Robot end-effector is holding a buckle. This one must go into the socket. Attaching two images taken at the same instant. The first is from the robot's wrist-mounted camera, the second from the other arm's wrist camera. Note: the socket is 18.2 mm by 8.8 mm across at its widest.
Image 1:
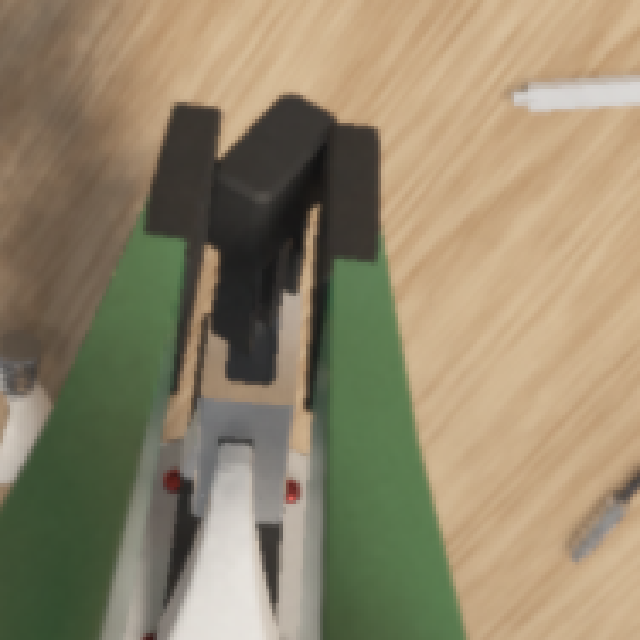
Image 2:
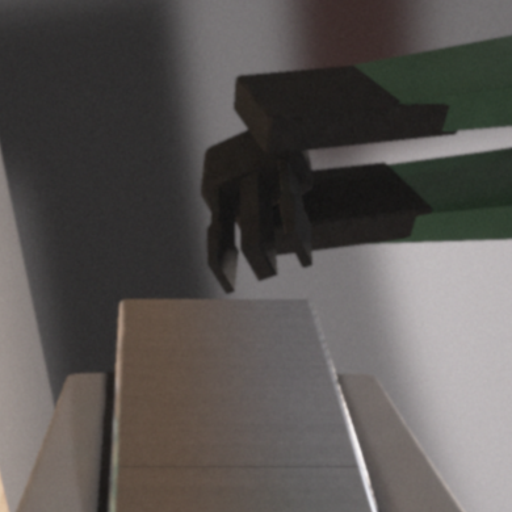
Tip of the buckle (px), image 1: [255, 310]
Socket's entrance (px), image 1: [253, 340]
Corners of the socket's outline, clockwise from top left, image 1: [232, 297], [281, 301], [276, 386], [223, 381]
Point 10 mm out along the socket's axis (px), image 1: [257, 298]
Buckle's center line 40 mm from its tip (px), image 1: [277, 140]
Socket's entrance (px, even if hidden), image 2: [213, 341]
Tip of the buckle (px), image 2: [259, 264]
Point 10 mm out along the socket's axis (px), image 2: [207, 293]
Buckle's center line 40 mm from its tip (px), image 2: [254, 149]
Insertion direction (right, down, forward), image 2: [0.00, 0.63, -0.78]
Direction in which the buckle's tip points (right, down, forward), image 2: [-0.12, 0.61, -0.78]
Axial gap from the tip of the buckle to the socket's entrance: 16.7 mm
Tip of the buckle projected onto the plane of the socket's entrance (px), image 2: [276, 340]
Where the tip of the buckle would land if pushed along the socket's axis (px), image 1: [248, 382]
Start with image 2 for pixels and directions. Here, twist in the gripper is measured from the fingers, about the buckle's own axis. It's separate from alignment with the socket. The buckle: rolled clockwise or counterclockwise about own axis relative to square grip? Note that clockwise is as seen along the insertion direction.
Clockwise
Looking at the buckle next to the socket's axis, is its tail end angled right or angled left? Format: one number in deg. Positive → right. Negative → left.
7
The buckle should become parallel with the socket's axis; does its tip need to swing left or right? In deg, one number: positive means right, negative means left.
7
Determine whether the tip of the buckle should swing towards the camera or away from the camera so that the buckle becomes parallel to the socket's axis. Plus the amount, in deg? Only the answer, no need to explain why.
Away, 3°
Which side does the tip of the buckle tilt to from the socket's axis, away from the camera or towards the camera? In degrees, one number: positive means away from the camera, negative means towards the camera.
-3
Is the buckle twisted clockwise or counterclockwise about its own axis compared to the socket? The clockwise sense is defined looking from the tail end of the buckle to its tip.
Clockwise
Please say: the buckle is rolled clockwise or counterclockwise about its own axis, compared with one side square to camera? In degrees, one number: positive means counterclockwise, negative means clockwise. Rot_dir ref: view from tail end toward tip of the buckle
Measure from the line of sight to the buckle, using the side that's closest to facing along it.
-22
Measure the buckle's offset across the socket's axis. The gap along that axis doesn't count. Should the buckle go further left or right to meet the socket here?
left
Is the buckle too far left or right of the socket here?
right
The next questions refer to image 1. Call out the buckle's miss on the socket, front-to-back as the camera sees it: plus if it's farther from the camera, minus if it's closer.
-8.7 mm
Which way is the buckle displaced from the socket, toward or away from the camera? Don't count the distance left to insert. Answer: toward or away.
toward
